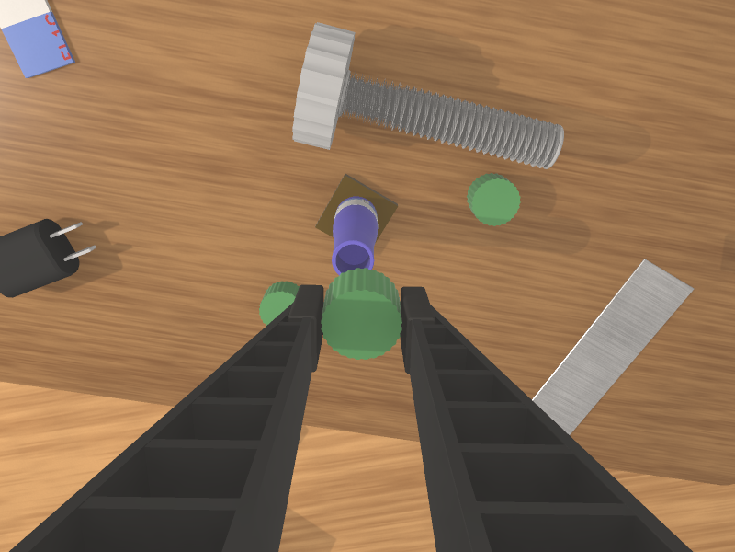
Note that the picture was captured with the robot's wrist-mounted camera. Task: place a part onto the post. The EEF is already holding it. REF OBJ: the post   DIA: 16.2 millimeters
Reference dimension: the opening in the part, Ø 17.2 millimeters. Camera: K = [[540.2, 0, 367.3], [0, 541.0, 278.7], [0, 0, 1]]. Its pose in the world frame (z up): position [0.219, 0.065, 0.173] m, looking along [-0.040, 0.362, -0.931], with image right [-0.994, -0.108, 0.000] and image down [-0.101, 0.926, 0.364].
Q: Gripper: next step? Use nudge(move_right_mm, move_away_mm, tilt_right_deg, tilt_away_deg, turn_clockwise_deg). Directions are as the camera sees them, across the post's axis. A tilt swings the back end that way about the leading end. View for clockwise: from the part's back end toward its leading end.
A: nudge(-3.8, 2.5, 0, -5, 0)

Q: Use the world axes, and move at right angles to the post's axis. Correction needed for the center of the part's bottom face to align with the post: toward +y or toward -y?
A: +y

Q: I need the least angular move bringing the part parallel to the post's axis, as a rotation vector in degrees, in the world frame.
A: [4, 0, 0]

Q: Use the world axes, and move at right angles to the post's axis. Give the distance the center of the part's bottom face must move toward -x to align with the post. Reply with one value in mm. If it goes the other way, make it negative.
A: -3.7

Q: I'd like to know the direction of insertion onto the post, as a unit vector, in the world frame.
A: [0.00, 0.00, -1.00]

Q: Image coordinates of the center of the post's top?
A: [352, 260]

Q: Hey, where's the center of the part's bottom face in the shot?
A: [362, 301]

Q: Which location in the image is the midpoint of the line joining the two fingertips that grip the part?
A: [361, 310]

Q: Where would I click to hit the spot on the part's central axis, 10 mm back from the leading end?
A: [361, 318]

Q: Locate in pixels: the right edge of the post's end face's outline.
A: [374, 262]

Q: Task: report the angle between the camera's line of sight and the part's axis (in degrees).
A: 28

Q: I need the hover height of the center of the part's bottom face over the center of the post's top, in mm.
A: 43.9

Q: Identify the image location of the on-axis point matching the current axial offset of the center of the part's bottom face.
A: [349, 308]

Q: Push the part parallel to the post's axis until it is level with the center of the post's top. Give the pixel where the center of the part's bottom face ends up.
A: [363, 255]

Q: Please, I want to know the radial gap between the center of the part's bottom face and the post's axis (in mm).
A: 4.6
